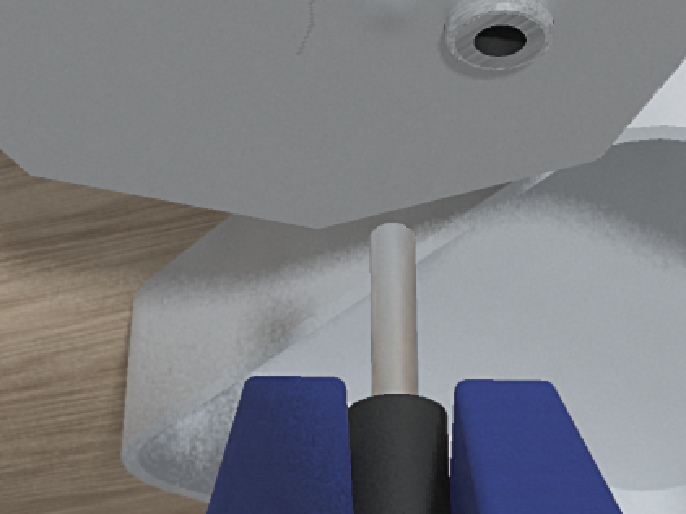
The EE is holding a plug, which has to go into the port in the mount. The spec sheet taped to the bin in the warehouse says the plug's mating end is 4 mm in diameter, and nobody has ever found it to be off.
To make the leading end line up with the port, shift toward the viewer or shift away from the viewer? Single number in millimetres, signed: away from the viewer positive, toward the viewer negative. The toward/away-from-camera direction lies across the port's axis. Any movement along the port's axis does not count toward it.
-13
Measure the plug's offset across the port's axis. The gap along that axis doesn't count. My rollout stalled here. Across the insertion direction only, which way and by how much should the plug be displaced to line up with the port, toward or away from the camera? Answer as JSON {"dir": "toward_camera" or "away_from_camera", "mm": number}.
{"dir": "toward_camera", "mm": 13}
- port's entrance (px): [499, 40]
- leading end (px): [392, 230]
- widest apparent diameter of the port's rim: 53 px
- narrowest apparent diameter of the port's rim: 32 px
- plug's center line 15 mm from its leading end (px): [395, 383]
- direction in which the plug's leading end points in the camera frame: [0.00, -0.82, 0.58]
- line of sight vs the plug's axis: 59°
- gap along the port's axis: 11 mm
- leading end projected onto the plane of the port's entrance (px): [390, 132]
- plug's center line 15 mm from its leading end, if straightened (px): [395, 383]
